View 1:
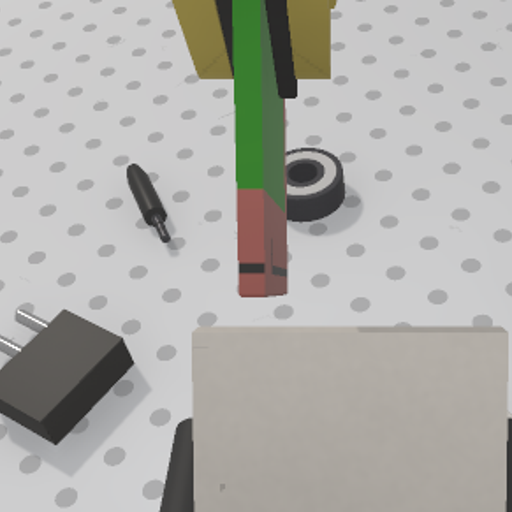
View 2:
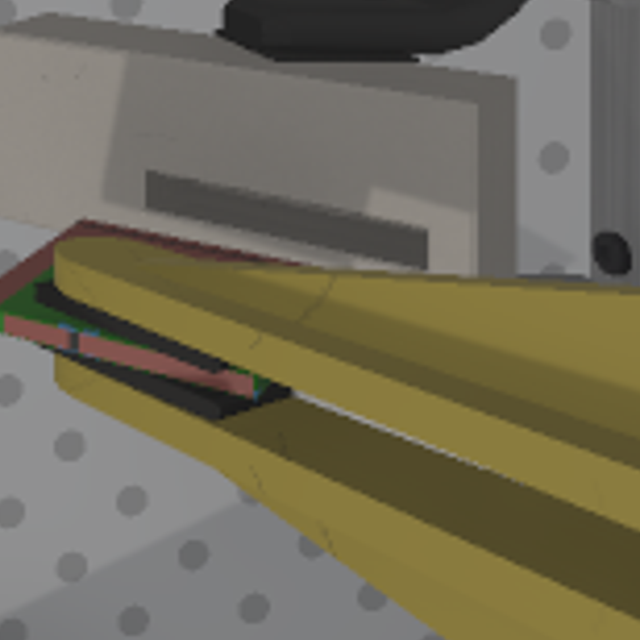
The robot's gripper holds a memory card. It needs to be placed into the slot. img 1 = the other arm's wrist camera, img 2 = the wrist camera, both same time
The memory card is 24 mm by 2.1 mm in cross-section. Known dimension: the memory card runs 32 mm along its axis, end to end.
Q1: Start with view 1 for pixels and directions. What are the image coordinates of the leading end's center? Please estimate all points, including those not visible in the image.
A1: x=267, y=296
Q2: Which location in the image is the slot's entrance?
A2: x=305, y=333
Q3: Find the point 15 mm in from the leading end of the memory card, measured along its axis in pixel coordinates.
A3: x=264, y=129
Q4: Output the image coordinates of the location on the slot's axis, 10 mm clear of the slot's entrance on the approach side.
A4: x=305, y=217
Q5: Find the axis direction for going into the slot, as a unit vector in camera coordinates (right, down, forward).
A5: [0.00, 1.00, 0.08]
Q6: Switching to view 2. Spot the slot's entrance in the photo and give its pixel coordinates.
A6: x=277, y=218
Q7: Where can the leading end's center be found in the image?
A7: x=205, y=252
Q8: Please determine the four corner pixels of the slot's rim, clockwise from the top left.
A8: x=144, y=172, x=426, y=229, x=426, y=271, x=144, y=209
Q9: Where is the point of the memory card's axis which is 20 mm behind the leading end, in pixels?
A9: x=144, y=309
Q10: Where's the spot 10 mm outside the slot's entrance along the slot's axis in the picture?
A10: x=241, y=241
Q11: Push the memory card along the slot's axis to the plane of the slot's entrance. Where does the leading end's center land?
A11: x=218, y=244
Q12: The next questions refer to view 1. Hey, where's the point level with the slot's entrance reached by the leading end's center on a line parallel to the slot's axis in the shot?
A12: x=267, y=335
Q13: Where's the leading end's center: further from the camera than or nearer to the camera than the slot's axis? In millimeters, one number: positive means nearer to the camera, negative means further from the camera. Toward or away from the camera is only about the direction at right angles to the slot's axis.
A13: -5.8
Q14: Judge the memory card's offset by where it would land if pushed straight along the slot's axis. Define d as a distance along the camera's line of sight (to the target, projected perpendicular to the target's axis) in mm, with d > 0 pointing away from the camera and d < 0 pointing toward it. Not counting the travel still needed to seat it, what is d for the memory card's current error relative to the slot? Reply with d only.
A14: 5.8
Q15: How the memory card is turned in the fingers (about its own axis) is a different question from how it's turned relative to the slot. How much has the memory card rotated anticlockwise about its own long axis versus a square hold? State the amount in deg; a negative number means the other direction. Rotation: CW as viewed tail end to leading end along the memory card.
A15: 0.0
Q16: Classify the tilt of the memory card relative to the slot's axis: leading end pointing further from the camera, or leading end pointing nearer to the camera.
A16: further
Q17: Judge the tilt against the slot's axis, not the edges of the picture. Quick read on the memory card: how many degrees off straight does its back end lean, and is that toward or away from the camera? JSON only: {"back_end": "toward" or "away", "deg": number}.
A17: {"back_end": "toward", "deg": 5.0}
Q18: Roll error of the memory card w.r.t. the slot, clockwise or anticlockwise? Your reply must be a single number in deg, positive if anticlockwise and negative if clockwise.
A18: 0.0
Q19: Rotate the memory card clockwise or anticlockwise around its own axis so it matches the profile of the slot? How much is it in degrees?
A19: 0.0°
